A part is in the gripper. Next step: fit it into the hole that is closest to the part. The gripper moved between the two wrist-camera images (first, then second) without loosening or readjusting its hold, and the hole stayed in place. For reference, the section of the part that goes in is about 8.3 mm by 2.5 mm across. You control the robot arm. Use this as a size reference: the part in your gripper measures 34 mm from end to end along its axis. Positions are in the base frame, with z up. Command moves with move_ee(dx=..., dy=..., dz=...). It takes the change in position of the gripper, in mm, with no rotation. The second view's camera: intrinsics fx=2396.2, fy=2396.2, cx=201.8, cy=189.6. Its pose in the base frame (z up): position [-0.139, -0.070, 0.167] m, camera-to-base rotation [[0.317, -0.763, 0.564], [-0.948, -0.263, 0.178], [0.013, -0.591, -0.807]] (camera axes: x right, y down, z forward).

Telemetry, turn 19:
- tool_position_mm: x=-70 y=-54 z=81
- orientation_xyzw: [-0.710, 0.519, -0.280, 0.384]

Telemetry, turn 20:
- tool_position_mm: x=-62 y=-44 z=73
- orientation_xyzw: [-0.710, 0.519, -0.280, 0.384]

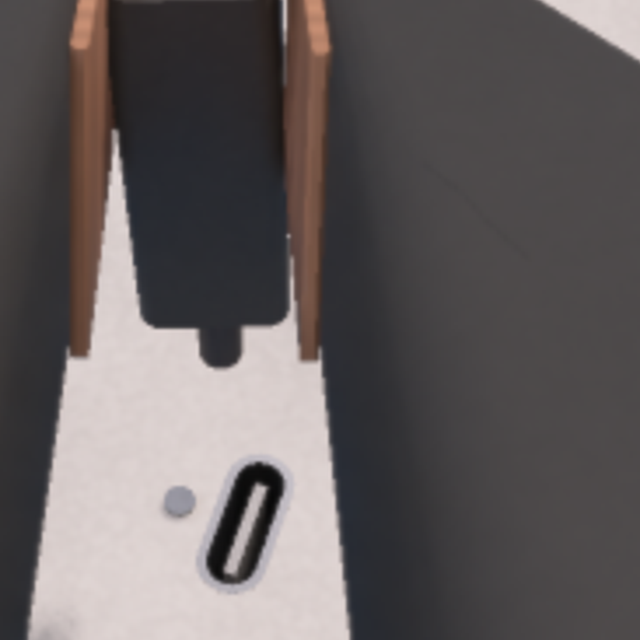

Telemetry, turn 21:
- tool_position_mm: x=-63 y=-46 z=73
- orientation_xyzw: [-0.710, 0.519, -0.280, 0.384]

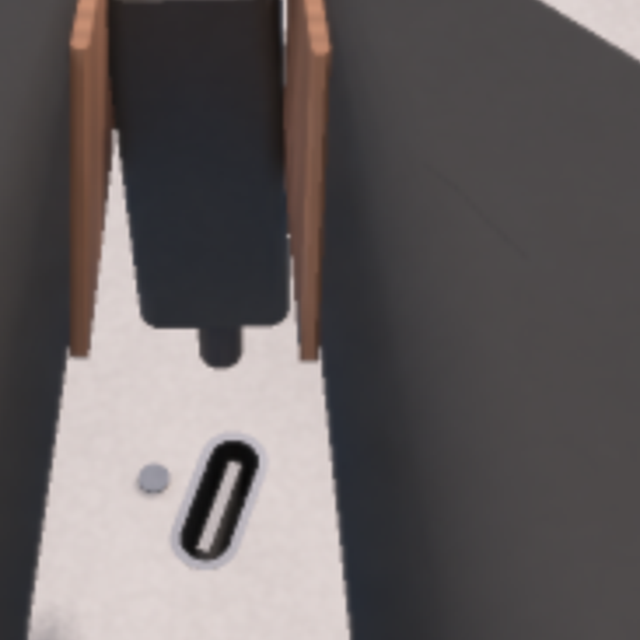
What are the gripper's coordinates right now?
x=-63 y=-46 z=73
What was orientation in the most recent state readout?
[-0.710, 0.519, -0.280, 0.384]
